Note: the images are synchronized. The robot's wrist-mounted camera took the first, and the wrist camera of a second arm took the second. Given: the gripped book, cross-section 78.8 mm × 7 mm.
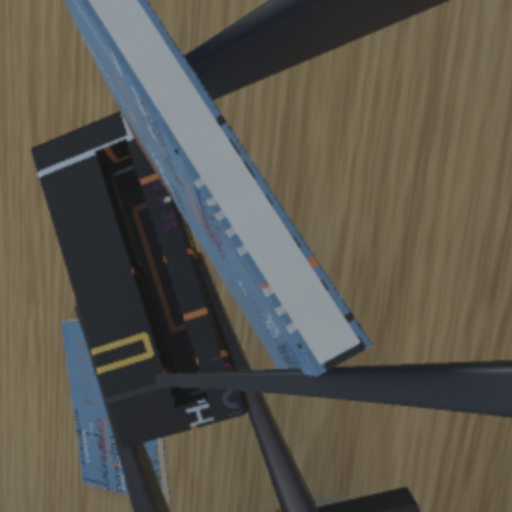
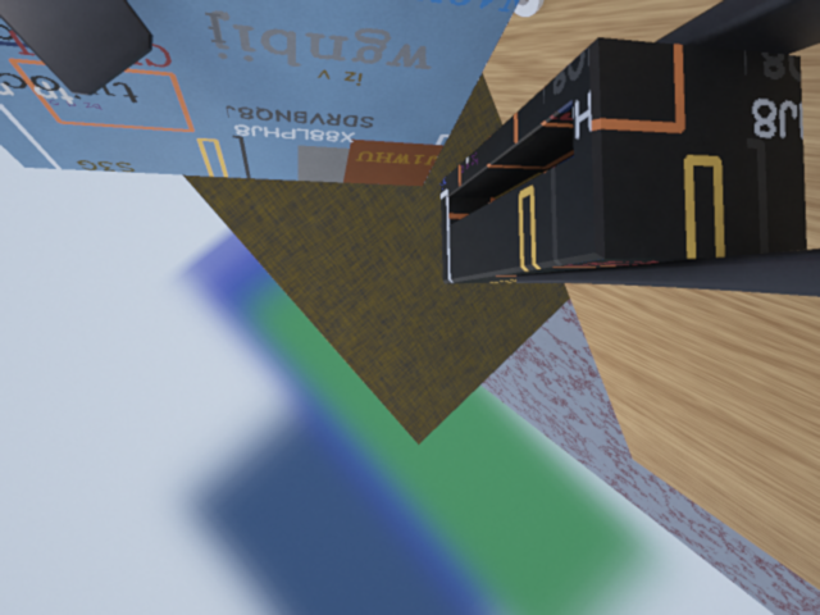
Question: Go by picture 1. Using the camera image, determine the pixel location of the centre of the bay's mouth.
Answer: (150, 270)
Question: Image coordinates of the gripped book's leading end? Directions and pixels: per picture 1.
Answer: (214, 241)
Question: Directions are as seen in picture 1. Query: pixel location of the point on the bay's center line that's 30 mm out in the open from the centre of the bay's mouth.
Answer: (132, 254)
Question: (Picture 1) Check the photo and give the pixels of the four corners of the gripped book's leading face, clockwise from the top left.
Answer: (131, 133), (153, 119), (303, 358), (279, 371)
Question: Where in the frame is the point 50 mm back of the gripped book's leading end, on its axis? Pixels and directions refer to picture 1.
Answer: (202, 202)
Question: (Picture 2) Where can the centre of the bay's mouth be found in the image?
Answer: (490, 182)
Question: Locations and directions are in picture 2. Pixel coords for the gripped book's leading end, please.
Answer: (458, 104)
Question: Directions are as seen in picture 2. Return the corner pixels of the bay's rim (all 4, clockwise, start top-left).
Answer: (447, 197), (571, 102), (572, 155), (447, 225)
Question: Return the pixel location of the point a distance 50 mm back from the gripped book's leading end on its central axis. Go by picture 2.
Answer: (256, 87)
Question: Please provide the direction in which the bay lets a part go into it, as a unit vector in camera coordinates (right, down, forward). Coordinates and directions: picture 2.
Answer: [0.98, -0.02, 0.21]
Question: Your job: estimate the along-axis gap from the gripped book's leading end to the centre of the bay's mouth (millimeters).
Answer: 8.2 mm
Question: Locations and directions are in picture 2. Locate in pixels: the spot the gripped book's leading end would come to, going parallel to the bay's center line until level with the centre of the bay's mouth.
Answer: (488, 106)
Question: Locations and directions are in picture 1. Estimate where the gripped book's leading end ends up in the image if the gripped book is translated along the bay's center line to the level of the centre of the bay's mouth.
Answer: (216, 246)
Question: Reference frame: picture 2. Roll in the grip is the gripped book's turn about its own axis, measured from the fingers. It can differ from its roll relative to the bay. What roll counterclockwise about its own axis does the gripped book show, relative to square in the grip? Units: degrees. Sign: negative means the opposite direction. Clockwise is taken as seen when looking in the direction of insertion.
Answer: 27
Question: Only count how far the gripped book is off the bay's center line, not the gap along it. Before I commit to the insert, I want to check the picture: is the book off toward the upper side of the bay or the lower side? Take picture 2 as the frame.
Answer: It's off toward the upper side in the picture.
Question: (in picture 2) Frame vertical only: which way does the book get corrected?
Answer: Toward the bottom
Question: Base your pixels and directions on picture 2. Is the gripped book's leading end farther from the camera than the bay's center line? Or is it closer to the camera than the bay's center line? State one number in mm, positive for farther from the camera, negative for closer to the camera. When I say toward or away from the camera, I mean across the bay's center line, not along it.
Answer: 6.5
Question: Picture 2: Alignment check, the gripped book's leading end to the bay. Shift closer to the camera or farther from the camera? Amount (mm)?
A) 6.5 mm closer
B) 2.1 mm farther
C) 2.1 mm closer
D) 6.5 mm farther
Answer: A
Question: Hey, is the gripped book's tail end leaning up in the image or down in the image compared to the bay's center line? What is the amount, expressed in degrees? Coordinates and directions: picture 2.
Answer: Up, 1°
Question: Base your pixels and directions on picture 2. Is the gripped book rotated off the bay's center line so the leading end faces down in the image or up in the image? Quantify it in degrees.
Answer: Down, 1°
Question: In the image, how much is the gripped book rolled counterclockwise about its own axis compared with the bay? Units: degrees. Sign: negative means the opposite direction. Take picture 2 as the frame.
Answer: 13
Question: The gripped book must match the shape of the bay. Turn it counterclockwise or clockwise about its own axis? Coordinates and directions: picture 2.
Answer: Clockwise
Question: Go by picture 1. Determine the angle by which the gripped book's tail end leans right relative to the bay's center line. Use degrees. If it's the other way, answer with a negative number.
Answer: 1
